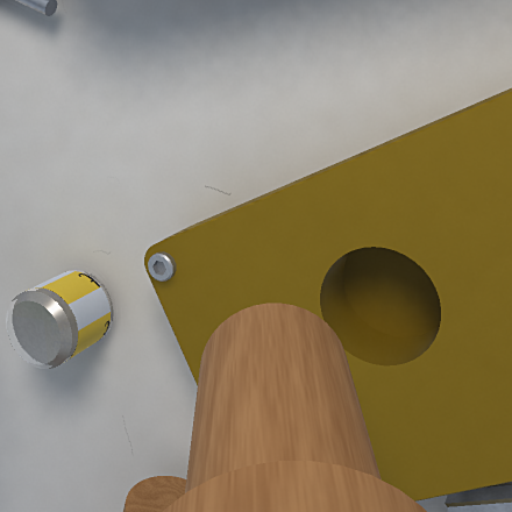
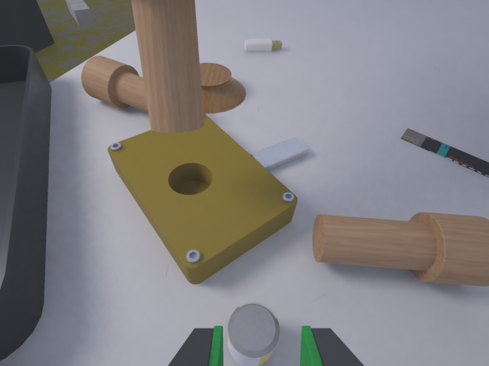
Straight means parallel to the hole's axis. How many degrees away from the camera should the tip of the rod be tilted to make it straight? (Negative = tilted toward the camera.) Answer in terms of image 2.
24°

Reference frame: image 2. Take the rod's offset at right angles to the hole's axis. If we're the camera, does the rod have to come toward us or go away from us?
away from us

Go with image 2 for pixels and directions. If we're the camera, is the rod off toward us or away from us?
toward us

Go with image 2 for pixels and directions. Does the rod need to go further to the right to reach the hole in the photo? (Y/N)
Y
